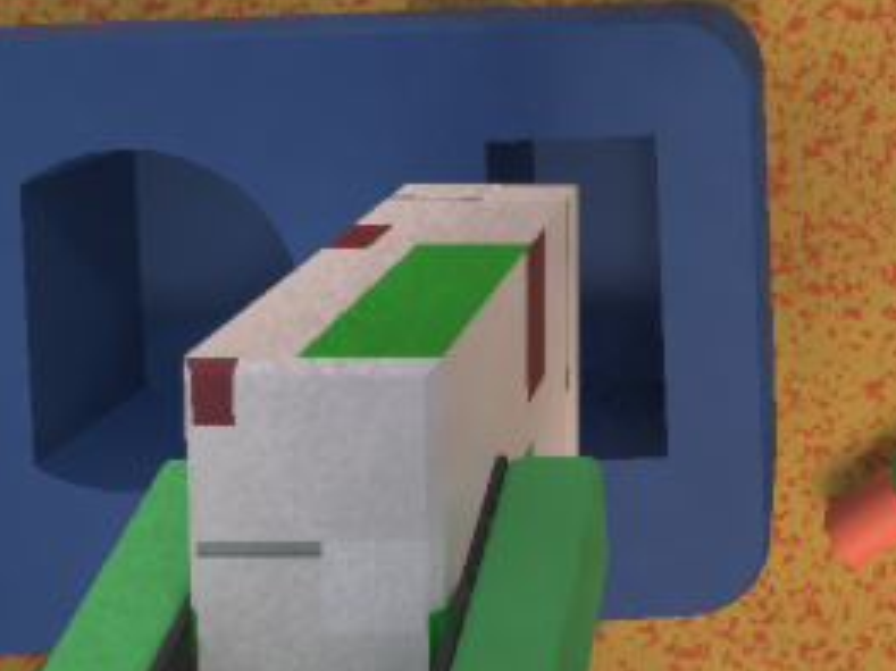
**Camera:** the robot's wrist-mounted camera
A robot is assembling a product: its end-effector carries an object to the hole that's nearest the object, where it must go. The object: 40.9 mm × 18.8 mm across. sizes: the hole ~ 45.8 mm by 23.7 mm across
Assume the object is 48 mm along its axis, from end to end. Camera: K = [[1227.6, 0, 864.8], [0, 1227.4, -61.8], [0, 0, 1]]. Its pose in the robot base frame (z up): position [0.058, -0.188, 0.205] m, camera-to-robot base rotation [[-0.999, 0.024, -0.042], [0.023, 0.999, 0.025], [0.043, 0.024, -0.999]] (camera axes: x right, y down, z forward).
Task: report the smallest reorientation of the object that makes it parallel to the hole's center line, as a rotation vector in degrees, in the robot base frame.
[3, -1, 0]
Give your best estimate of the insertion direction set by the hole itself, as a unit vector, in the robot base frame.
[0.00, 0.00, -1.00]
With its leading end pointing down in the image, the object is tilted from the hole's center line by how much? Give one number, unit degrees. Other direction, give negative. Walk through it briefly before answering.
Leading end at (496, 360)
30 mm back along its center line: (400, 501)
If it were straight, that would be at (408, 484)
The difference has a component of 17.4 px down in the image
At about 11.17 px/mm, that's 17.4 / 11.17 = 1.6 mm
Its rear end leans asin(1.6 / 30) = 3° that way, so its leading end points up in the image
Answer: -3
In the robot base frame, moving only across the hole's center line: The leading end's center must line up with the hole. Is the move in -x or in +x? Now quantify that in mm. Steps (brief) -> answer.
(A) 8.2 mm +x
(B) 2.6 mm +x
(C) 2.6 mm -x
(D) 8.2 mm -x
Move right ≈ 2.7 mm, along [-1.00, 0.02, 0.00]
Move down in the image ≈ 4.0 mm, along [0.02, 1.00, 0.00]
x: 2.7 × -1.0 + 4.0 × 0.02 = -2.6 mm
Answer: C
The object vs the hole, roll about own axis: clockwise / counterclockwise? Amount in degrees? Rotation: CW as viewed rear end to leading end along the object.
Clockwise, 3 degrees
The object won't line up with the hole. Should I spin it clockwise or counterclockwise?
Spin it 3° counterclockwise.
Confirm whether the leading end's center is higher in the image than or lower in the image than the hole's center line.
Higher
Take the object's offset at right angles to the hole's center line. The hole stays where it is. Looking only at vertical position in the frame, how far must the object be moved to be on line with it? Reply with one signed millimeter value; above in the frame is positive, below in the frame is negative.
-4.0 mm
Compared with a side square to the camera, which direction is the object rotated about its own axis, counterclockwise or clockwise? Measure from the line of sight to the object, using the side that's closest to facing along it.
Counterclockwise
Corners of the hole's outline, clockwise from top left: (485, 141), (655, 134), (668, 457), (498, 465)
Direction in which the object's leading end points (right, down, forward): [-0.02, -0.08, 1.00]
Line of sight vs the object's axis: 27 degrees
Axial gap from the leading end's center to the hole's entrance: 33.6 mm
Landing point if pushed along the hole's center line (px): (557, 272)
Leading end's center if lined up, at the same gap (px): (520, 395)
